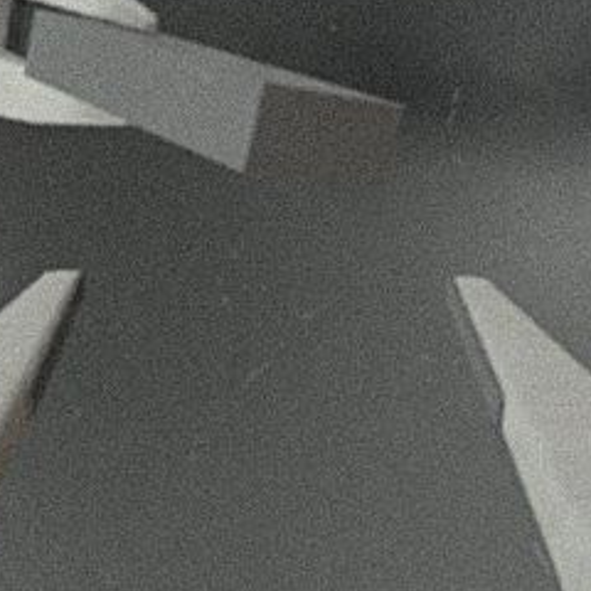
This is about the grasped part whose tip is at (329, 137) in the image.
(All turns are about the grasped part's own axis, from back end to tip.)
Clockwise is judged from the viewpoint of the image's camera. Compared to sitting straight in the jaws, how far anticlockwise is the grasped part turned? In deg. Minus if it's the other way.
-2

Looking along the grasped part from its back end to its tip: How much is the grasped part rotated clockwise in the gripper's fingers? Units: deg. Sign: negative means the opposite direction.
-2
